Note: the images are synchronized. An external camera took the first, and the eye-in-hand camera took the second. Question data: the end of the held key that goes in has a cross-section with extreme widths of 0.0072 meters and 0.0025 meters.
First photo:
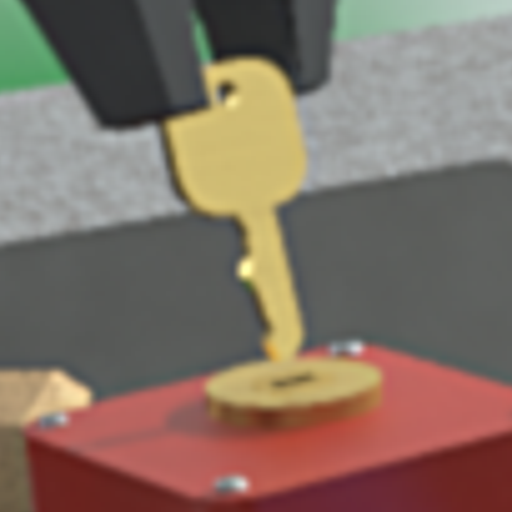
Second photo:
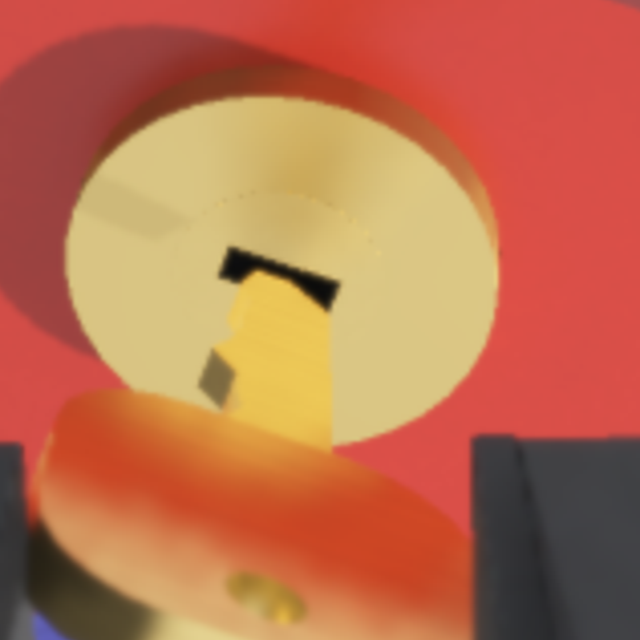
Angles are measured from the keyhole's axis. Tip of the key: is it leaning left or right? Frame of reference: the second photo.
Left.
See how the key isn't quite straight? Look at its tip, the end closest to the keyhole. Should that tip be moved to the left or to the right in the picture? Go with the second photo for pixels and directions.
Right
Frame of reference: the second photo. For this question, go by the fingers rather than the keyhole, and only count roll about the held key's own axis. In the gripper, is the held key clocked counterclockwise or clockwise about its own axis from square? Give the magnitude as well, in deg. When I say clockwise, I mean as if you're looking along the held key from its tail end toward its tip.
Clockwise, 22 degrees
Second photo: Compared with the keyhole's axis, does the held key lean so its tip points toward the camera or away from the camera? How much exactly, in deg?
Away, 16 degrees
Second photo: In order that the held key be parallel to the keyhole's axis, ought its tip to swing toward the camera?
Yes
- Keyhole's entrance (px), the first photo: (293, 381)
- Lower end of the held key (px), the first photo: (283, 360)
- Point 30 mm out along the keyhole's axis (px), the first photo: (278, 188)
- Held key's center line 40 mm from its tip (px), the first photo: (222, 102)
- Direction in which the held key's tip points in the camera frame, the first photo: [0.23, 0.97, 0.07]
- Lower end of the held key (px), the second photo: (266, 295)
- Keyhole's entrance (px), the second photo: (279, 279)
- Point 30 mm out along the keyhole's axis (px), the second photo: (221, 626)
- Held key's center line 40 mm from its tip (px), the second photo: (253, 617)
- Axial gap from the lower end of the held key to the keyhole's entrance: 3 mm
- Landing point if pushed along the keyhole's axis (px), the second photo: (271, 263)
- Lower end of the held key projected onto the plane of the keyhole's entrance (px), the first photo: (285, 381)
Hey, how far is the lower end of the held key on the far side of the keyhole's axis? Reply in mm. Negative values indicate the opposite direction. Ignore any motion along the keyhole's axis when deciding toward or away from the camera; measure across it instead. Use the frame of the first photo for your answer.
0
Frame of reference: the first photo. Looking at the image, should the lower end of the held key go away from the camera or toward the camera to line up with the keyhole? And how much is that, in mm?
0 mm
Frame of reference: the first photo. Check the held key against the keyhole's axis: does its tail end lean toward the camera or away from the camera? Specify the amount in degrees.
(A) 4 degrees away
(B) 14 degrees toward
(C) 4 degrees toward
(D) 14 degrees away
D
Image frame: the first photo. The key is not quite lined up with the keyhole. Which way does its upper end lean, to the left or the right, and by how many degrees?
To the left, 9°
